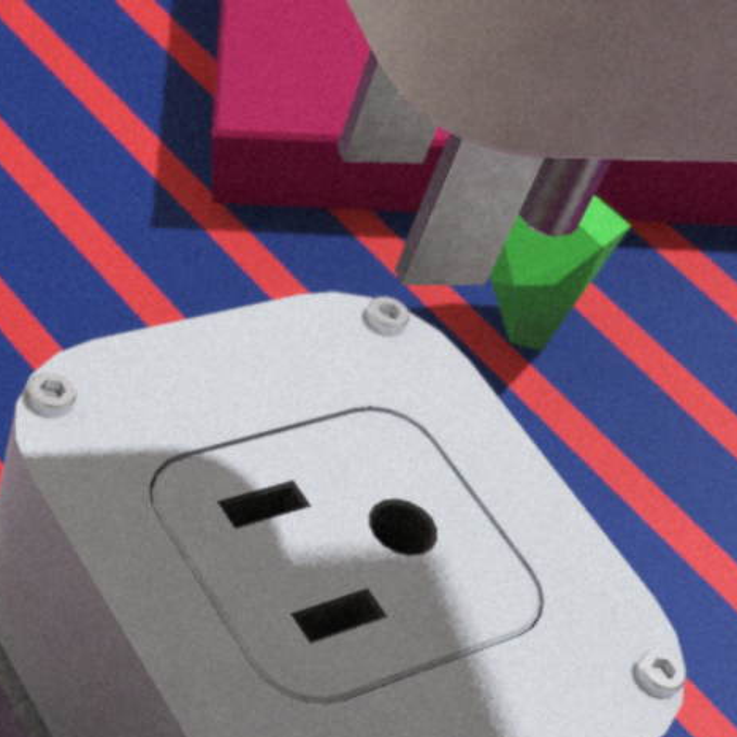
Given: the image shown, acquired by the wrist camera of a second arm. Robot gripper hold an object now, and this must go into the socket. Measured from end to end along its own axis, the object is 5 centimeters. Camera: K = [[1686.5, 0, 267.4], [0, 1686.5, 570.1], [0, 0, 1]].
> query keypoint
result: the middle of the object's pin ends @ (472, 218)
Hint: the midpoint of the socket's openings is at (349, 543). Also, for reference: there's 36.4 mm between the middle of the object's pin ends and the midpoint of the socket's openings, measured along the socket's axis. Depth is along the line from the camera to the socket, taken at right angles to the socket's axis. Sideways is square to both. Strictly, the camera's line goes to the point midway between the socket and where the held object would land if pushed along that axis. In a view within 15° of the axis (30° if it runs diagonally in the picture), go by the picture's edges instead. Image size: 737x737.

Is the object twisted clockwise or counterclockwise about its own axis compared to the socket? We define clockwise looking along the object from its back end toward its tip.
clockwise
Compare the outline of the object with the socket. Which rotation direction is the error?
Clockwise
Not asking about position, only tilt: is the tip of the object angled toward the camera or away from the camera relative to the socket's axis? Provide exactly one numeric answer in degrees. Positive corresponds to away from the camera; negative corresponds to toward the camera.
0
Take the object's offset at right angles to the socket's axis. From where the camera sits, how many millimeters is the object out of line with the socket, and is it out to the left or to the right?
2.0 mm, to the left
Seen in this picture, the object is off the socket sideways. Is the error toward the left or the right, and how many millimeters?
Toward the left, 2.0 mm
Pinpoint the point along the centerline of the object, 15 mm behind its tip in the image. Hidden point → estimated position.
(552, 37)
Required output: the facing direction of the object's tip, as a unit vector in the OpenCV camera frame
[-0.25, 0.62, 0.75]
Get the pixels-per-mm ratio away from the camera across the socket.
8.4
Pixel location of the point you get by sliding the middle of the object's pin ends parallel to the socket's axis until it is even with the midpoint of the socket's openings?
(326, 538)
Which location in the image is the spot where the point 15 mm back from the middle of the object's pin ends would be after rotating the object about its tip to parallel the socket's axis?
(554, 39)
